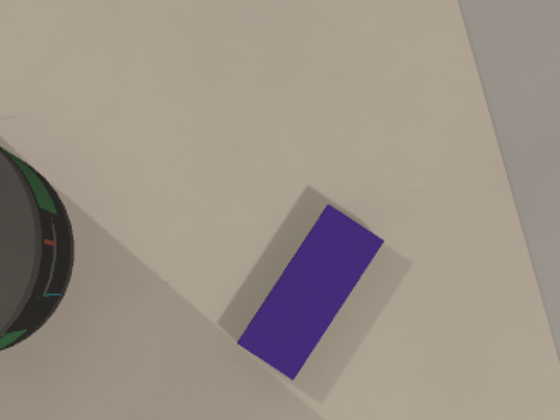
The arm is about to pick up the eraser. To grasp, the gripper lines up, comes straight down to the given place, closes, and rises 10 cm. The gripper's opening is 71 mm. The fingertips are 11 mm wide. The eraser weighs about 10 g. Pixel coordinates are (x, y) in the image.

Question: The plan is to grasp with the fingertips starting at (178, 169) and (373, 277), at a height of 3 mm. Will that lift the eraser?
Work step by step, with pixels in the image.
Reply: Way in: clear.
The fingers overlap it by 8 mm from their tips.
Width at the pads: 24 mm
Once gripped, the pads press on it about 10° from head-on.
Weight: about 10 g
Center of mass: (310, 292), 14 mm horizontally from the middle of where it's gripped
The pads can hold that.
Answer: Yes
